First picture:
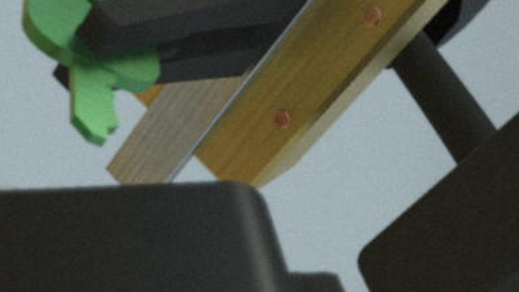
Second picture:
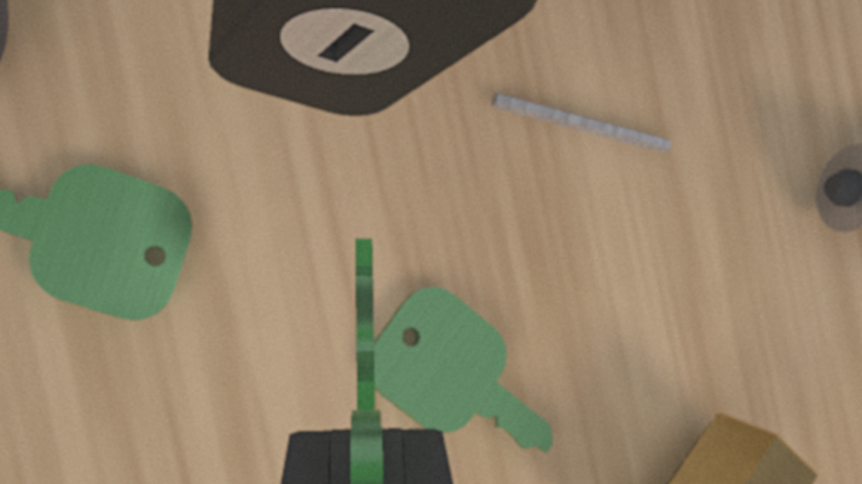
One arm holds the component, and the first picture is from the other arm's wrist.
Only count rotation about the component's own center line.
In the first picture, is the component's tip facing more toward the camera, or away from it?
toward
